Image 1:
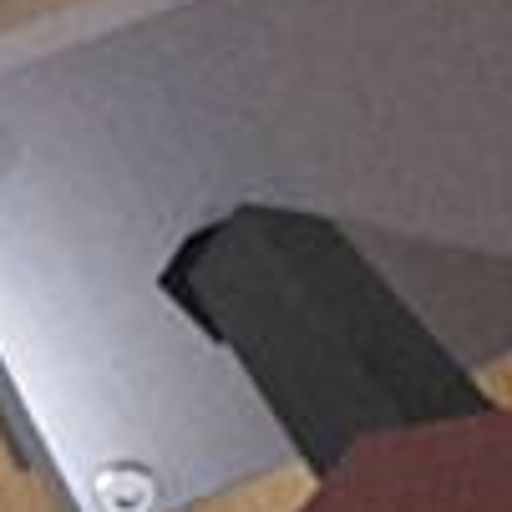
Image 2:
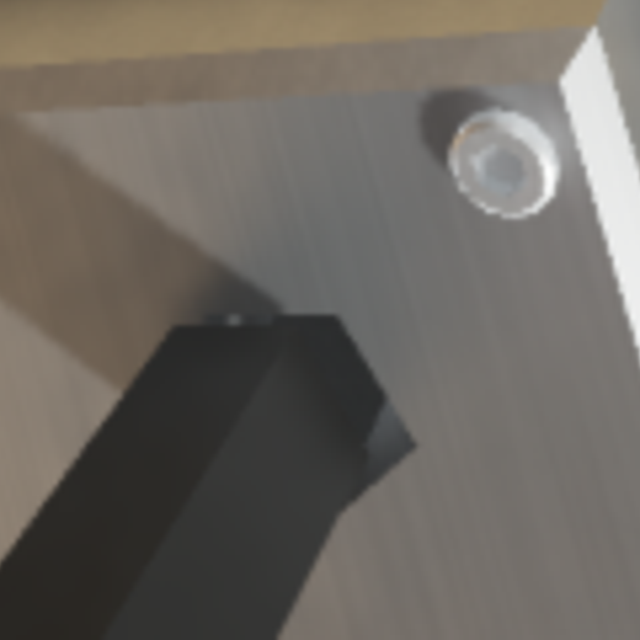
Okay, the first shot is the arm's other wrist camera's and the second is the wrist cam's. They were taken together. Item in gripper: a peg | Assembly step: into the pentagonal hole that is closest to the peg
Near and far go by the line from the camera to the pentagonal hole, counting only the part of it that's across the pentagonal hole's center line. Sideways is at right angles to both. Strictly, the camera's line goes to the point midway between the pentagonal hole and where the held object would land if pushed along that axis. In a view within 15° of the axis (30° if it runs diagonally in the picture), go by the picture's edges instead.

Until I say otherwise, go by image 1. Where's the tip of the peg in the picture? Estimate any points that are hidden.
(264, 264)

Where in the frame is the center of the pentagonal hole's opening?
(239, 272)

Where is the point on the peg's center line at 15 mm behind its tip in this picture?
(333, 357)

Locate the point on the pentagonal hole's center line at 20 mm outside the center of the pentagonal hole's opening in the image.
(327, 392)

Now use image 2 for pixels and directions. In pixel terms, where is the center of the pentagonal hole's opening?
(297, 406)

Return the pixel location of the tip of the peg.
(261, 408)

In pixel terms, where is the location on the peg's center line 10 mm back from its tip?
(196, 516)

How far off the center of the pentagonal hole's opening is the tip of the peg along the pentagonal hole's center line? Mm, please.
0.3 mm

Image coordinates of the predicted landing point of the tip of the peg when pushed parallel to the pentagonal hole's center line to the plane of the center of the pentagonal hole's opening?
(263, 405)

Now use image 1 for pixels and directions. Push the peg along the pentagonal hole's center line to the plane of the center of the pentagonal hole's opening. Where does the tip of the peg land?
(263, 262)

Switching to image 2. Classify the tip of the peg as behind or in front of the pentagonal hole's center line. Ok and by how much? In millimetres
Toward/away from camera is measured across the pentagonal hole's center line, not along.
1.2 mm behind

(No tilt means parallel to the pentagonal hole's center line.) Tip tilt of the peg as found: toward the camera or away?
As found, the tip is tilted 2° away from the camera.

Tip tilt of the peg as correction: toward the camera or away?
As correction, the tip should be tilted 2° toward the camera.
